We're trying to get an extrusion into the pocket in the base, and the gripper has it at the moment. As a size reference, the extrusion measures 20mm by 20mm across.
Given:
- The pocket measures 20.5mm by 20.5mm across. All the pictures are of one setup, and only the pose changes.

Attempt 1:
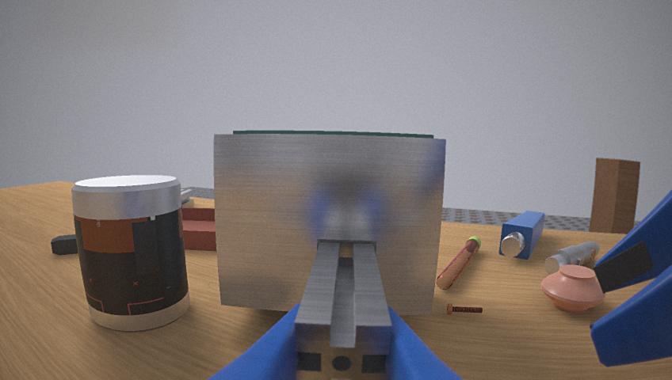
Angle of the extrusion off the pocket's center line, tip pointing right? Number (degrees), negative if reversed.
0
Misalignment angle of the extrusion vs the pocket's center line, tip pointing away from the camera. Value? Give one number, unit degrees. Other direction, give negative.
0
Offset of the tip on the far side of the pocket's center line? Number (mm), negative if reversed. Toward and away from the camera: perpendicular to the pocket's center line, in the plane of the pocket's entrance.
0.0
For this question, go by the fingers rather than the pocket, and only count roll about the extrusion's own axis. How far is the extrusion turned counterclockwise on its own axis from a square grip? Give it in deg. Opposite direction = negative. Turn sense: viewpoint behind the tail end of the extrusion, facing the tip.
0
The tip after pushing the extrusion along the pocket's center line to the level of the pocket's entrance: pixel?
(345, 267)
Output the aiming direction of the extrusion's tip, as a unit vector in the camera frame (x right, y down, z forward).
[0.04, -0.12, 0.99]

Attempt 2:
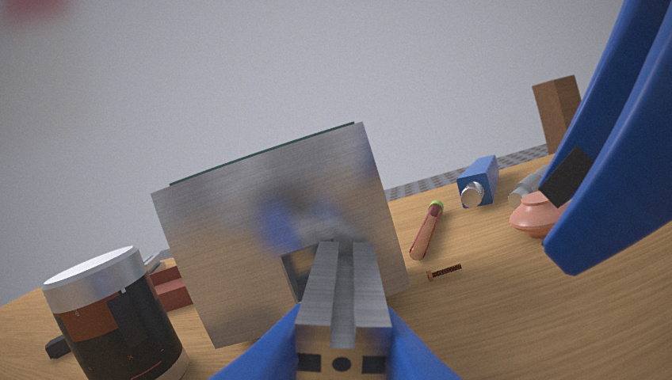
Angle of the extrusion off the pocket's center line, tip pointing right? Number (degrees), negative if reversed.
9
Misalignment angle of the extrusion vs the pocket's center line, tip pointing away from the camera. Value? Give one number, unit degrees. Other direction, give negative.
0
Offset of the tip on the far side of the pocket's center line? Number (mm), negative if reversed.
0.0
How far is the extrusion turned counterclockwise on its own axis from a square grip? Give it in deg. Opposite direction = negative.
0
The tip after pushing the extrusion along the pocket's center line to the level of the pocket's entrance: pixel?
(344, 264)
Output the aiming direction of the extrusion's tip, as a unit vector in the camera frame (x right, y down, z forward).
[0.04, -0.13, 0.99]

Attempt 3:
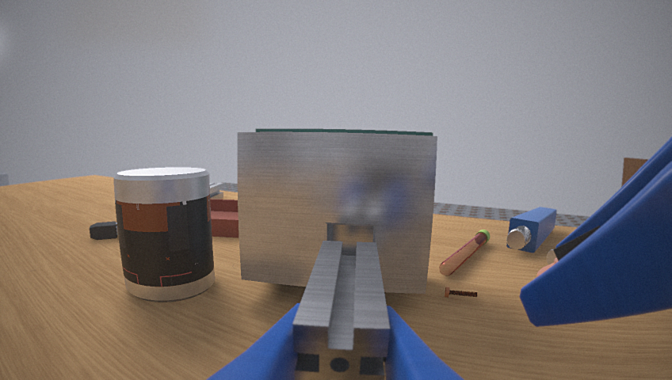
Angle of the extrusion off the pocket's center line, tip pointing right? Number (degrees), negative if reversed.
-4
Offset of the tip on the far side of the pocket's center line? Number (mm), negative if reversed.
0.2
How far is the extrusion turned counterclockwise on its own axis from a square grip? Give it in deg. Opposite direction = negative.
0
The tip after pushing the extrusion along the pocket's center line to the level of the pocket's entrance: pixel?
(353, 249)
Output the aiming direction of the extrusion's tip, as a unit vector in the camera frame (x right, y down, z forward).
[0.07, -0.14, 0.99]
